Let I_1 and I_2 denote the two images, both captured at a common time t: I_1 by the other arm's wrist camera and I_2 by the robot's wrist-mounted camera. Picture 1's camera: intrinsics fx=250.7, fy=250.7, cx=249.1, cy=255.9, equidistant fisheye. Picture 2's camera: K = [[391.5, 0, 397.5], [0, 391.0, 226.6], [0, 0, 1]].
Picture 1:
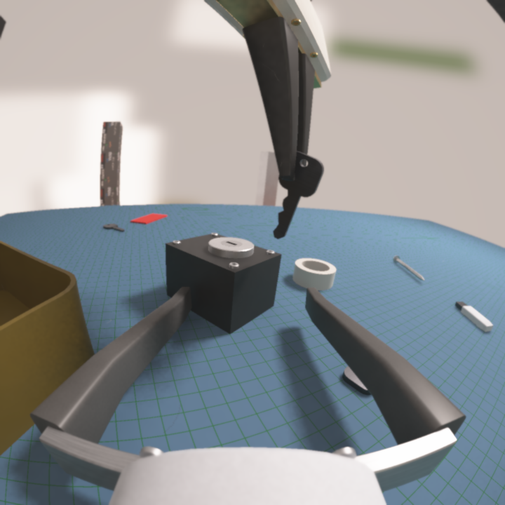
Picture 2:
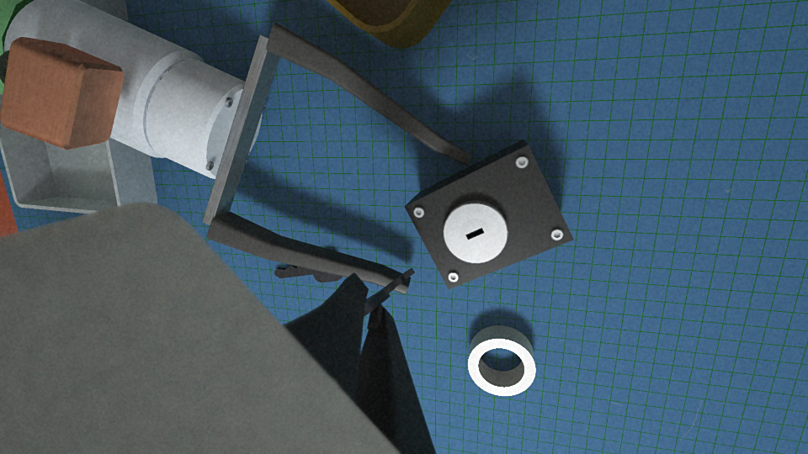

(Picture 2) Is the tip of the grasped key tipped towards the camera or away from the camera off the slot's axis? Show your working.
Tip at (411, 271)
30 mm back along its center line: (374, 299)
If it were straight, that would be at (395, 299)
The difference has a component of 10.2 px away from the camera
At about 2.22 px/mm, that's 10.2 / 2.22 = 4.6 mm
Its back end leans asin(4.6 / 30) = 9° that way, so its tip points towards the camera
Answer: towards

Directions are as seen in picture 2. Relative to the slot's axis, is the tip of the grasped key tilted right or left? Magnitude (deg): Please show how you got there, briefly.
Tip at (411, 271)
30 mm back along its center line: (374, 299)
If it were straight, that would be at (395, 299)
The difference has a component of 20.6 px left
At about 2.52 px/mm, that's 20.6 / 2.52 = 8.2 mm
Its back end leans asin(8.2 / 30) = 16° that way, so its tip points right
Answer: right, 16°

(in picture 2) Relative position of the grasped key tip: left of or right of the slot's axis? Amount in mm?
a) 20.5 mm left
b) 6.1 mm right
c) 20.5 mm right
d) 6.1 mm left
a

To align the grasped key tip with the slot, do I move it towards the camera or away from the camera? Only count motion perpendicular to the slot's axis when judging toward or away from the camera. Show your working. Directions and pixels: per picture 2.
Picture 2: tip at (411, 271), slot at (474, 233)
Picture 1: tip at (276, 237), slot at (231, 243)
Let g be the gap along the axis, d the offset away from picture 2's camera, and s the offset to the right in picture 2
s ≈ -20.5 mm
In picture 2 it looks 22.4 mm out along the axis: 0.29 g + 0.94 d + 0.18 s = 22.4
In picture 1 it looks 5.3 mm out along the axis: 0.96 g + 0.01 d + 0.29 s = 5.3
Solving: g = 11.5 mm, d = 24.2 mm
Answer: towards

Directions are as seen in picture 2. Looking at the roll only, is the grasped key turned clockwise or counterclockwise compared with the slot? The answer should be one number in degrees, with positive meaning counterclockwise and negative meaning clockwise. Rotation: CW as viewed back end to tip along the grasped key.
9

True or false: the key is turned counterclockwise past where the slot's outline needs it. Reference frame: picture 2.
True

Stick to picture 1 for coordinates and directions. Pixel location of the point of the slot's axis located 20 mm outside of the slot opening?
(233, 212)

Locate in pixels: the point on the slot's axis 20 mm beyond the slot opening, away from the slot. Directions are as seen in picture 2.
(472, 247)

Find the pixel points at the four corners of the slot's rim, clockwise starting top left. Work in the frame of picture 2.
(465, 234), (481, 227), (484, 232), (468, 240)

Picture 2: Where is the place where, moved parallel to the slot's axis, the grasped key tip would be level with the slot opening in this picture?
(416, 262)

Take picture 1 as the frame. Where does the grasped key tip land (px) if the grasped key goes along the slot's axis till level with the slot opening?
(274, 256)

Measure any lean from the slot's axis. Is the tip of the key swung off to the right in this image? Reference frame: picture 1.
No.

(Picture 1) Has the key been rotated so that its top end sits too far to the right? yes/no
yes
